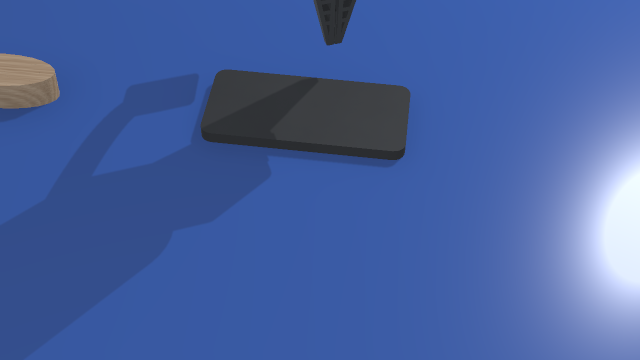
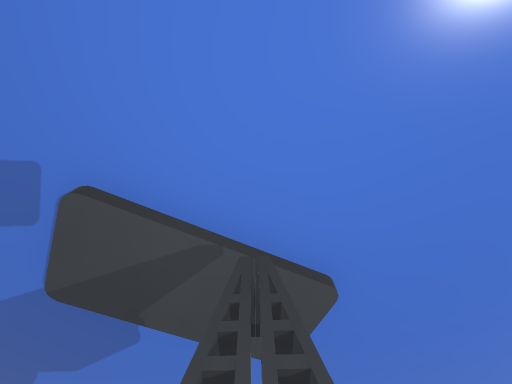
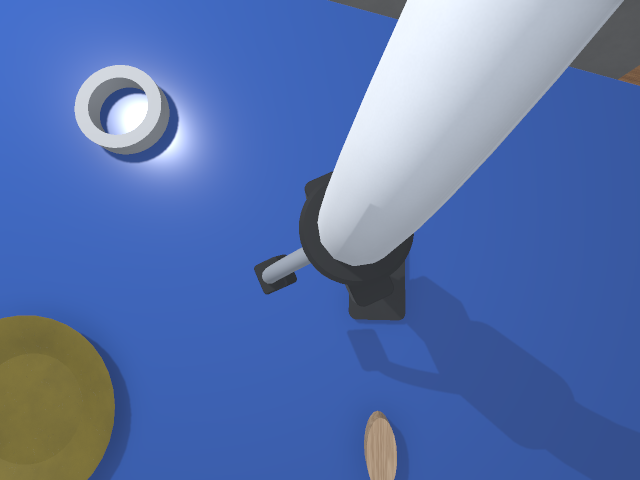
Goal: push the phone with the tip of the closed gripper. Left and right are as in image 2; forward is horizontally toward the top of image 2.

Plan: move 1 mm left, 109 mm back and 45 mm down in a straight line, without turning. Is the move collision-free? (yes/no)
no
